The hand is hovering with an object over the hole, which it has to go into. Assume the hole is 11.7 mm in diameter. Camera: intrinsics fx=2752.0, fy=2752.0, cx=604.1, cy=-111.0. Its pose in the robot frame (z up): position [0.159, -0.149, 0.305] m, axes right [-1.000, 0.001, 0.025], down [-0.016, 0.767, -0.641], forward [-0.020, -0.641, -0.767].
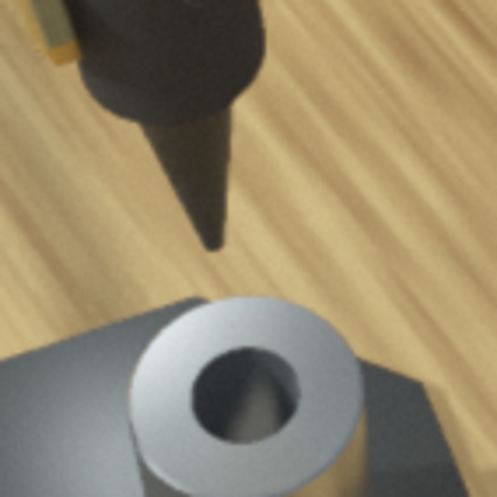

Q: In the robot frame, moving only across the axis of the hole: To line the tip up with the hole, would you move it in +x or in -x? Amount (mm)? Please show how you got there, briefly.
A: Move right ≈ 0.8 mm, along [-0.98, -0.21, 0.00]
Move away from the camera ≈ -0.3 mm, along [0.21, -0.98, 0.00]
x: 0.8 × -0.98 + -0.3 × 0.21 = -0.8 mm
=> -x, 0.8 mm
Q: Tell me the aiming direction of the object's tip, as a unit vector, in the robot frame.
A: [-0.04, 0.03, -1.00]
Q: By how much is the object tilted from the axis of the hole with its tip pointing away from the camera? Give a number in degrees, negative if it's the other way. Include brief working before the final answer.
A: Tip at (213, 242)
30 mm back along its center line: (172, 51)
If it were straight, that would be at (185, 60)
The difference has a component of 11.0 px away from the camera
At about 8.93 px/mm, that's 11.0 / 8.93 = 1.2 mm
Its rear end leans asin(1.2 / 30) = 2° that way, so its tip points toward the camera
=> -2
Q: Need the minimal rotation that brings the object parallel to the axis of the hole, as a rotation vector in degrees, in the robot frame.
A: [-2, -2, 0]
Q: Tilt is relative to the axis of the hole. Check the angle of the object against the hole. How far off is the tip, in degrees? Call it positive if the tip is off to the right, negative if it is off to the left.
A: +2°
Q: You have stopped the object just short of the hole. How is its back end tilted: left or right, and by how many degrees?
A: Left, 2°
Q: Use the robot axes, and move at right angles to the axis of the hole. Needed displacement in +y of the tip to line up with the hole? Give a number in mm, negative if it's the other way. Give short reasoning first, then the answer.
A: Move right ≈ 0.8 mm, along [-0.98, -0.21, 0.00]
Move away from the camera ≈ -0.3 mm, along [0.21, -0.98, 0.00]
y: 0.8 × -0.21 + -0.3 × -0.98 = 0.1 mm
=> 0.1
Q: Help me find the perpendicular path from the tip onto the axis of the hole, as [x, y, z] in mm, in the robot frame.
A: [-0.9, 0.1, 0.0]
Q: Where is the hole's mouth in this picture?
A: (245, 394)
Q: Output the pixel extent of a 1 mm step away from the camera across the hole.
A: 8.3
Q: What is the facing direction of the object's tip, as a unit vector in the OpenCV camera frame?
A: [0.02, 0.67, 0.75]
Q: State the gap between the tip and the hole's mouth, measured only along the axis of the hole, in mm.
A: 29.5 mm
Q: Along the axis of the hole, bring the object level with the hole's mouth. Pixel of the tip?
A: (237, 394)
